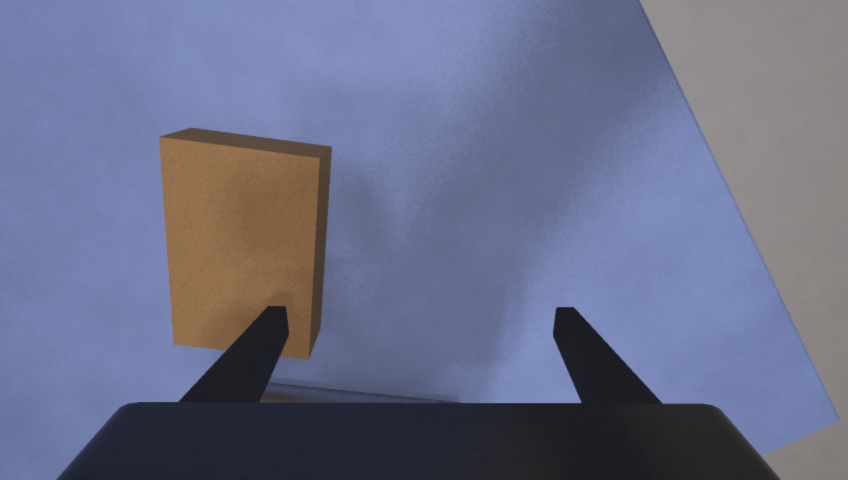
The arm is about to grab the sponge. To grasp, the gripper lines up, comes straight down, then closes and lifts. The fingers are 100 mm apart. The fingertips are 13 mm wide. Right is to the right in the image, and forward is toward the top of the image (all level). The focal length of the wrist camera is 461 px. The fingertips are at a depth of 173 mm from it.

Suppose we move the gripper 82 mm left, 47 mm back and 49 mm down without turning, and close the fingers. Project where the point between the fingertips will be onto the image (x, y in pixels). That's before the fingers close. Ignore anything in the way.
(260, 351)

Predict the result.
It slips out as the fingers close.
